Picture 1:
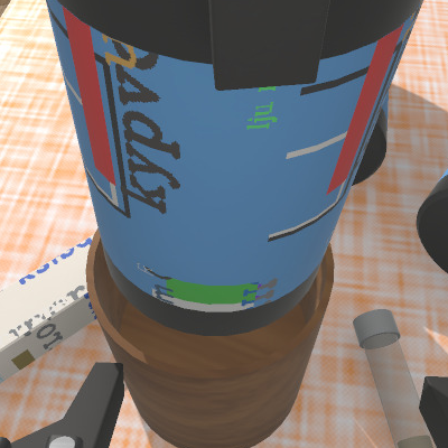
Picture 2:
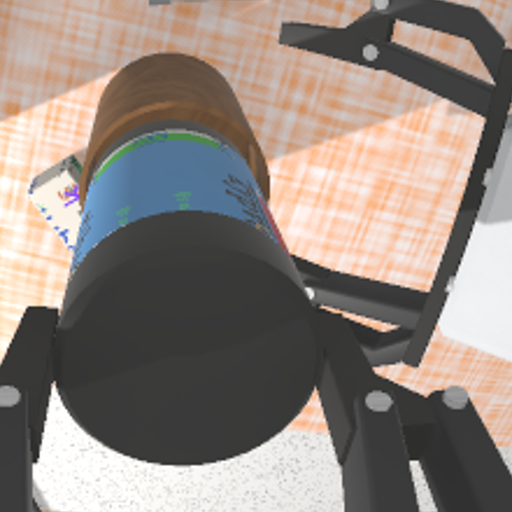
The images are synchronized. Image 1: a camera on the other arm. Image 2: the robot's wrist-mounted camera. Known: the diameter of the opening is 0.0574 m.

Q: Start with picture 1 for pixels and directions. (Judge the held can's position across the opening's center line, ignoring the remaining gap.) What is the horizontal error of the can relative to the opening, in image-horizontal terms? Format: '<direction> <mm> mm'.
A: right 1 mm
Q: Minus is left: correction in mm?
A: -1 mm
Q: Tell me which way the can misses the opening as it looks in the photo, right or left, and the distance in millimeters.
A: Right, 1 millimeter
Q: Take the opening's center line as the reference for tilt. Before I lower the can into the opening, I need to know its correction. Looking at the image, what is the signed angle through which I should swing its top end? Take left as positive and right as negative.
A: 3°
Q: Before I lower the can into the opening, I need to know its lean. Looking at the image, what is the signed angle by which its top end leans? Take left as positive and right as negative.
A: -3°
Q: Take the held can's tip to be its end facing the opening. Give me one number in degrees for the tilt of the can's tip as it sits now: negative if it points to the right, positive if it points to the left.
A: +3°
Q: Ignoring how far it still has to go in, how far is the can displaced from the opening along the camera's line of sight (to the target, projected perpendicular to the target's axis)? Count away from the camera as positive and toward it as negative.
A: +1 mm
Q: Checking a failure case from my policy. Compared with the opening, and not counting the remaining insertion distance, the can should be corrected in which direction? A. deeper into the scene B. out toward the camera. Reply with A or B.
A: B
